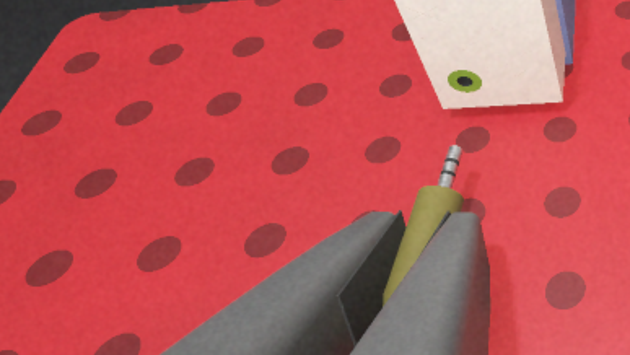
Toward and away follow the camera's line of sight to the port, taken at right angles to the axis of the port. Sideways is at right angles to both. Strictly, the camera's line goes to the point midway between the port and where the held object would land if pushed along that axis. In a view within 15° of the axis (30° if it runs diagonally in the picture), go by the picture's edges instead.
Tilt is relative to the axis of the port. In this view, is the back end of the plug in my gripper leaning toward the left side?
Yes
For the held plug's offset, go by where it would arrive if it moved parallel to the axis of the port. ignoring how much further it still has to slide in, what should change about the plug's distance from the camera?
make it closer
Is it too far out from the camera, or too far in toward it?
Too far out from the camera, 2.0 mm.
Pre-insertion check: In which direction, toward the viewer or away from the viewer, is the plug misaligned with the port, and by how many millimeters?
Away from the viewer, 2.0 mm
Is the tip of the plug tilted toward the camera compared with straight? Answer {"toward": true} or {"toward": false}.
{"toward": true}
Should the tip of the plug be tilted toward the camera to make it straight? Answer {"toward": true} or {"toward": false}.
{"toward": false}
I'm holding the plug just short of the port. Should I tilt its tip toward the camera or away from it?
Away from the camera.
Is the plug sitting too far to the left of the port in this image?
No
